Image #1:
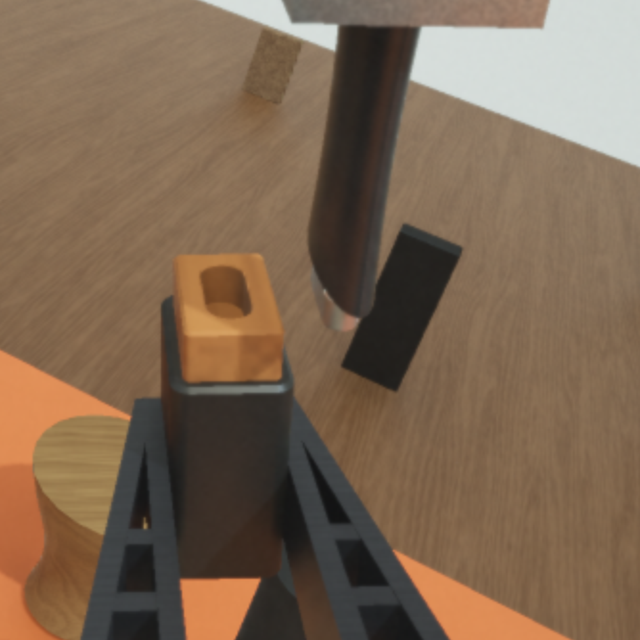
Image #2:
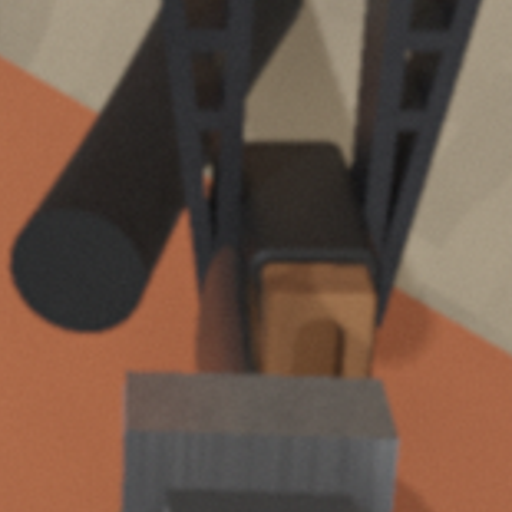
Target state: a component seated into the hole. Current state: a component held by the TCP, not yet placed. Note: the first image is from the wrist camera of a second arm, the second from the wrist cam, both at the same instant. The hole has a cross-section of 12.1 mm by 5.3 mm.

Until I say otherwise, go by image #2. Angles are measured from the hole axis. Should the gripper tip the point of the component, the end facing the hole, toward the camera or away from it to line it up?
Toward the camera

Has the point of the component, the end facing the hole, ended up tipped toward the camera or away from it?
Away from it

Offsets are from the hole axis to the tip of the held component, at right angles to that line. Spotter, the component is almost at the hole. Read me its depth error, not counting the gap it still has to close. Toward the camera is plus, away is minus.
+11 mm

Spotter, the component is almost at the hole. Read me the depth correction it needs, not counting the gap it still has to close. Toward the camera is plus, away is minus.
-11 mm

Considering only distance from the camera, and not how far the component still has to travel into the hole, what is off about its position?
It is too close to the camera

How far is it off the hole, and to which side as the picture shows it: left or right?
8 mm to the left

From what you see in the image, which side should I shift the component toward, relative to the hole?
The right

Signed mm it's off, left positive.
8 mm
